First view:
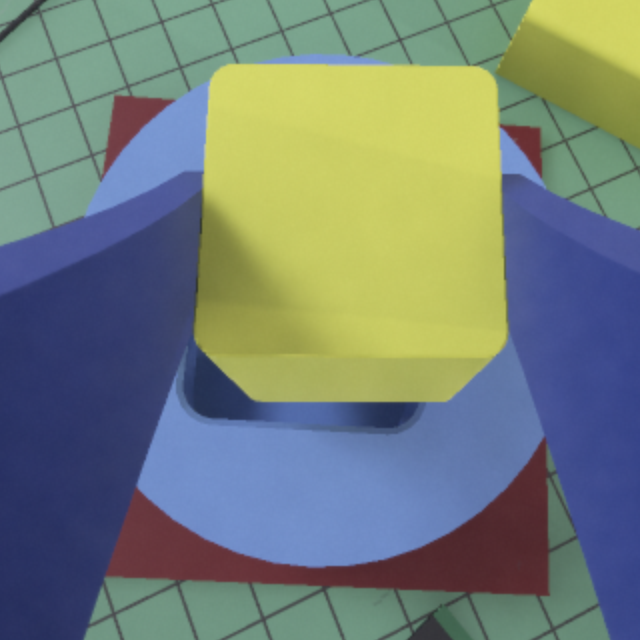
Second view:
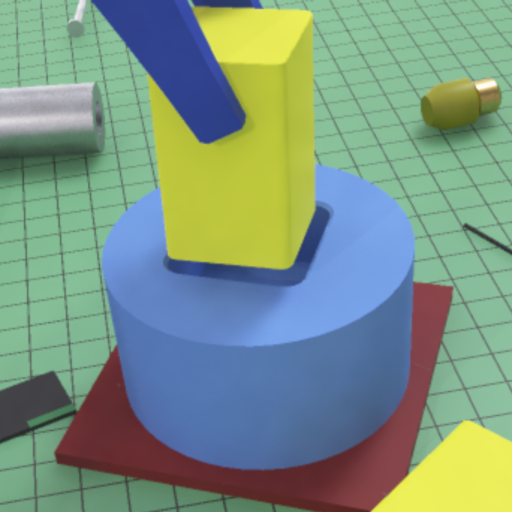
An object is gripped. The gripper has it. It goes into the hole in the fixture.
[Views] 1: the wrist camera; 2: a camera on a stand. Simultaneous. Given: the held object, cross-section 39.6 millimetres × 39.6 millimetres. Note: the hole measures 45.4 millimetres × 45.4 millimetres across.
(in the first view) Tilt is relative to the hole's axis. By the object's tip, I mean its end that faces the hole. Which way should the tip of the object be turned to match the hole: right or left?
Left

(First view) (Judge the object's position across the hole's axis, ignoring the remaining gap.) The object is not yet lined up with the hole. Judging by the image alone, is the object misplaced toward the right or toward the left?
Toward the right

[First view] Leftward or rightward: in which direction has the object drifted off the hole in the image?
Rightward

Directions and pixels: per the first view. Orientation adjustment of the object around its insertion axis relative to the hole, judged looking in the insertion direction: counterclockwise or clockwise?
clockwise

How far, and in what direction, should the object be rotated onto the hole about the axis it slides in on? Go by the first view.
2 degrees clockwise

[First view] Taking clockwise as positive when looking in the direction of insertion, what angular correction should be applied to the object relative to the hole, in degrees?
2°
